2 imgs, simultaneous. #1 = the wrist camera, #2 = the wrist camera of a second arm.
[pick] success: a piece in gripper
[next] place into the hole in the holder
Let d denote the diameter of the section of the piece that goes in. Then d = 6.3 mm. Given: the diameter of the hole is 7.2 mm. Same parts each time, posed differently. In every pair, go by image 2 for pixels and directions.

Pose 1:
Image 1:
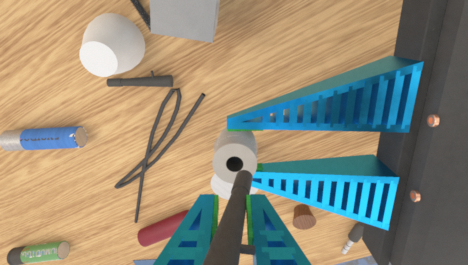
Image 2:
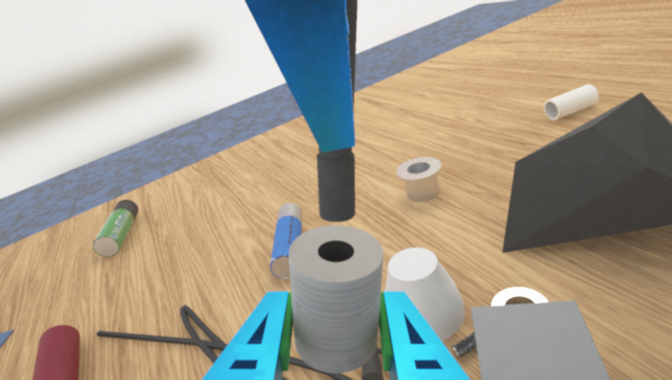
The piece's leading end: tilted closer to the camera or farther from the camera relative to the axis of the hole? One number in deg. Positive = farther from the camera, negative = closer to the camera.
-7

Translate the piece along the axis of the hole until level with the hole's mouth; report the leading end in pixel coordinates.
[337, 264]

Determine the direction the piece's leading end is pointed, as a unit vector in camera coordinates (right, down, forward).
[0.03, 0.94, 0.35]

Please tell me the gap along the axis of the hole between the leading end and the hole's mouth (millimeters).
10.7 mm

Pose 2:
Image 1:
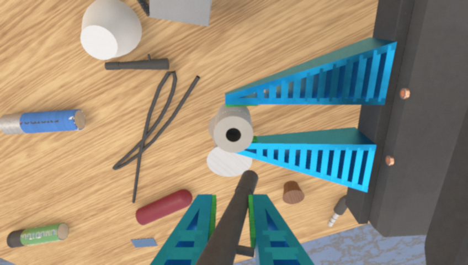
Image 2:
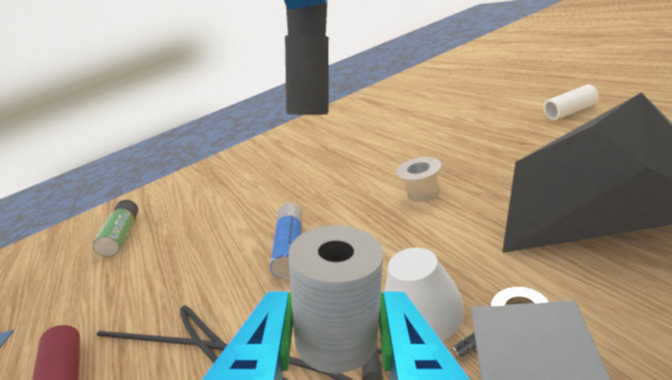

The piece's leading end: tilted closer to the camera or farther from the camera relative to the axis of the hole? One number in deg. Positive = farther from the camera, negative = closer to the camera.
-15

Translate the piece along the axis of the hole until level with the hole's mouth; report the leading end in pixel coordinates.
[312, 271]

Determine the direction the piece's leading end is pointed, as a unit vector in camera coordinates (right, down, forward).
[-0.01, 0.98, 0.22]

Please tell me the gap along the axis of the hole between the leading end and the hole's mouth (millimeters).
29.3 mm

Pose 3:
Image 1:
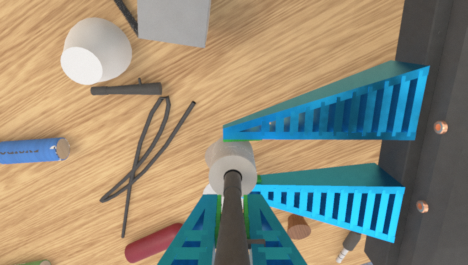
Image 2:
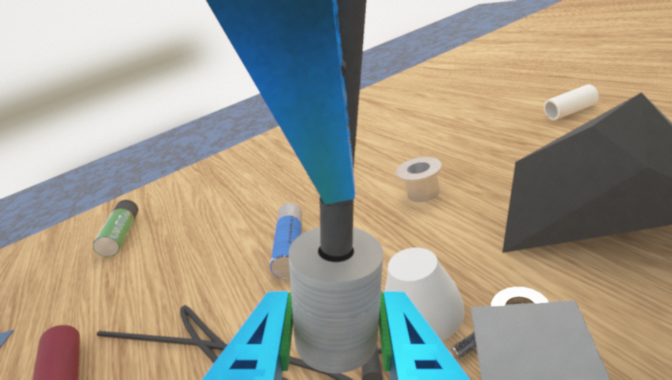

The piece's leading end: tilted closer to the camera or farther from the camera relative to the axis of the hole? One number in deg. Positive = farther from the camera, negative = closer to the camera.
0

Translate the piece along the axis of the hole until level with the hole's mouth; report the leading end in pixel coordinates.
[336, 250]

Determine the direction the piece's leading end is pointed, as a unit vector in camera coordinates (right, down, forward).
[0.00, 0.89, 0.47]

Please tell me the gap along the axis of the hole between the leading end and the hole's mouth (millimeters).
0.9 mm
